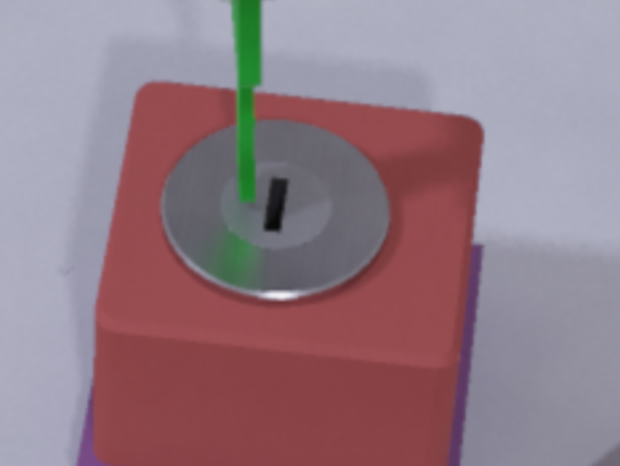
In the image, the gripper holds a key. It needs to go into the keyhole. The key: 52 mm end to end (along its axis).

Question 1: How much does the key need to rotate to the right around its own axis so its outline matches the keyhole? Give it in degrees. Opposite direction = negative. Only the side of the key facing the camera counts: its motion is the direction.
-10
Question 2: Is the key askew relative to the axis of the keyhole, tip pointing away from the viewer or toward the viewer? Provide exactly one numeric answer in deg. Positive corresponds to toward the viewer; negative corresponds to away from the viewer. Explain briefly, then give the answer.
If it were straight, the key would be seen about 39° from end-on
It's seen about 45° from end-on
Its tail end leans 45 - 39 = 6° away from the viewer, so its tip points toward the viewer
Answer: +6
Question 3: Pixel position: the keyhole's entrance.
(275,204)
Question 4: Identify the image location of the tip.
(246,195)
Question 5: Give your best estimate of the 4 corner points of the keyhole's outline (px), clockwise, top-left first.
(271,177), (288,179), (280,232), (262,230)
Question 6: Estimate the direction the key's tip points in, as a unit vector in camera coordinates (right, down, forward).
[-0.03, 0.76, 0.64]
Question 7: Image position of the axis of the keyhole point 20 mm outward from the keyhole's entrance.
(281,107)
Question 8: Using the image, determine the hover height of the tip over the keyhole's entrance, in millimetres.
1.2
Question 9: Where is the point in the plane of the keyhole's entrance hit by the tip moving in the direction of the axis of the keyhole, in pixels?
(246,201)
